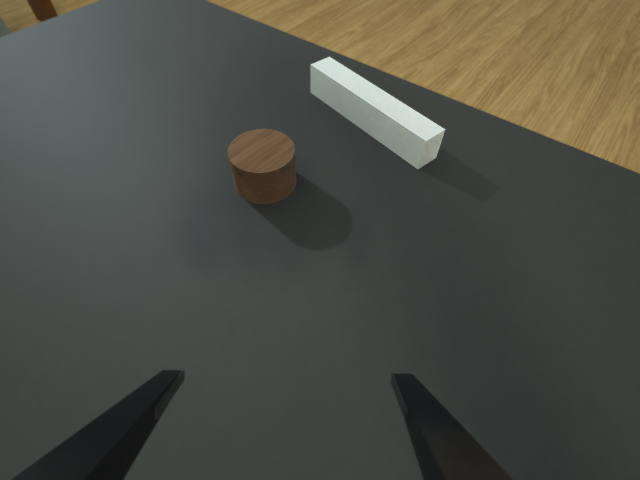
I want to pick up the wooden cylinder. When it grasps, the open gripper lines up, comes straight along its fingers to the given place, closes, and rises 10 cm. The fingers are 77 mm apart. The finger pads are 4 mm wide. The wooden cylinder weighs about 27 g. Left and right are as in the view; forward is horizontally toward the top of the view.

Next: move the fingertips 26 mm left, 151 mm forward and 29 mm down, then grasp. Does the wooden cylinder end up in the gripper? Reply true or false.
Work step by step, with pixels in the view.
Open fingertips: (204, 159) and (319, 162)
Their height above the table: 24 mm
Way in: clear.
The fingers overlap it by 10 mm from their tips.
Width at the pads: 43 mm
Once gripped, the pads press on it about 10° from head-on.
Weight: about 27 g
Center of mass: (263, 166)
The pads can hold that.
Answer: true
